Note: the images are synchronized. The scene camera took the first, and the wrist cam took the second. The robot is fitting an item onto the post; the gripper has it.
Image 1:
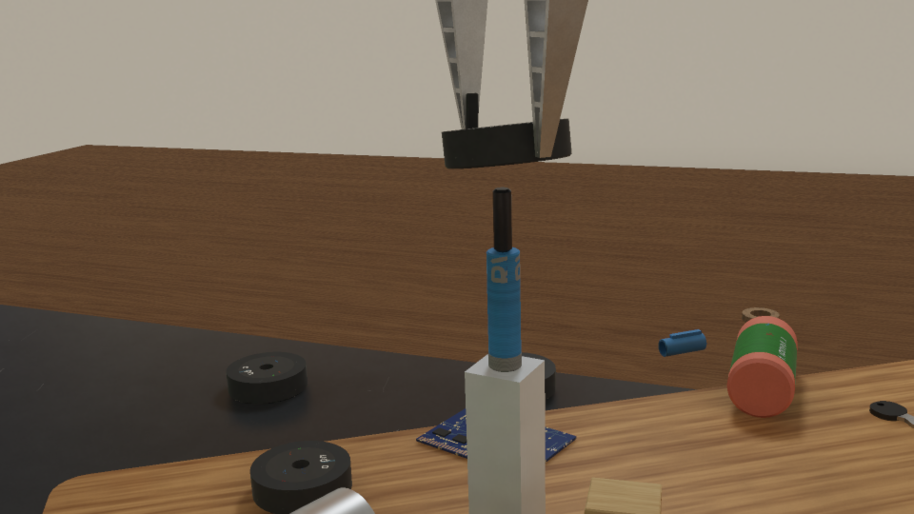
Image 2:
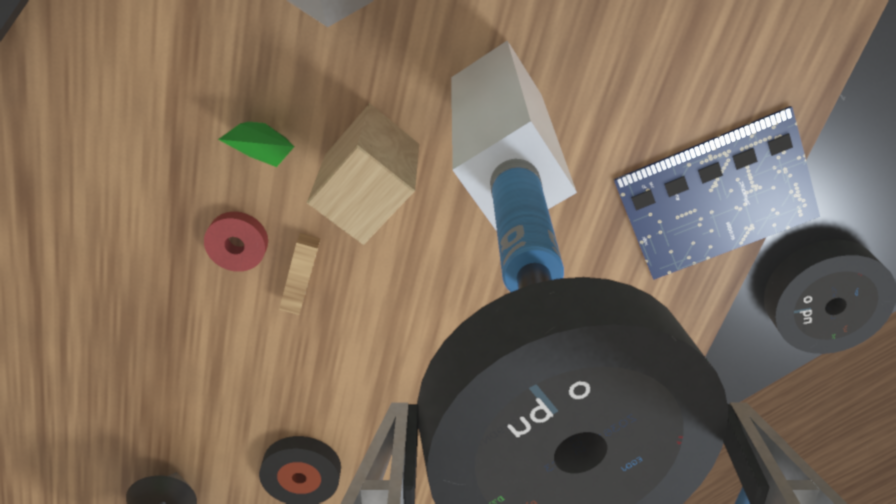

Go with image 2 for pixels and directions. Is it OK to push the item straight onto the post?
No. Swing the item's tail end 9 deg to the left, pivoting on its leading end. Move the item 3.5 mm toward the viewer. Then push it straight on.

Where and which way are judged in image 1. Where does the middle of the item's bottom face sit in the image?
(508, 161)

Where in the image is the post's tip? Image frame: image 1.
(501, 188)

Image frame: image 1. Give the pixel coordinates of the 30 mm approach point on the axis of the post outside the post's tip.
(500, 112)

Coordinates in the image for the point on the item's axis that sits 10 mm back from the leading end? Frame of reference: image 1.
(505, 136)

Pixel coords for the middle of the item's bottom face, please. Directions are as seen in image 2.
(555, 395)

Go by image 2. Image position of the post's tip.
(546, 345)

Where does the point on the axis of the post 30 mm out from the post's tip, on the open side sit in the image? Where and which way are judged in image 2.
(569, 463)

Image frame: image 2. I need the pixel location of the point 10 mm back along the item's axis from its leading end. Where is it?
(572, 434)

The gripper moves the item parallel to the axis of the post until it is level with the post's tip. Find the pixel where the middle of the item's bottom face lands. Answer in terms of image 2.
(548, 359)

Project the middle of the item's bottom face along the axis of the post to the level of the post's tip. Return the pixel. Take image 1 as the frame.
(508, 187)
